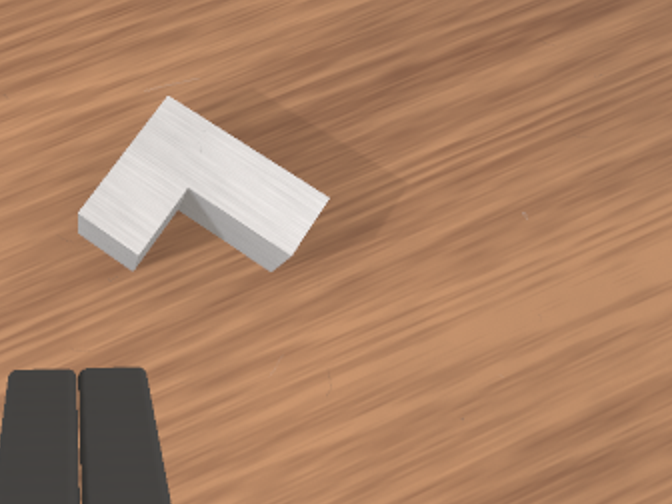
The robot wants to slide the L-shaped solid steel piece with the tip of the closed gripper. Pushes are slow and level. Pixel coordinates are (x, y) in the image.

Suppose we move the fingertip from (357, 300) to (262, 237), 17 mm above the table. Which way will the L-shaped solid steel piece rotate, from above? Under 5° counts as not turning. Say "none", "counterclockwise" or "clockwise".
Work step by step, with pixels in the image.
In the image, it goes mostly left.
The center of mass is at (192, 193). Projected to the push's height, it's at (194, 189).
The push's line passes through the center of mass.
Pushing left, through the center of mass, slides it with almost no turn.
Answer: none
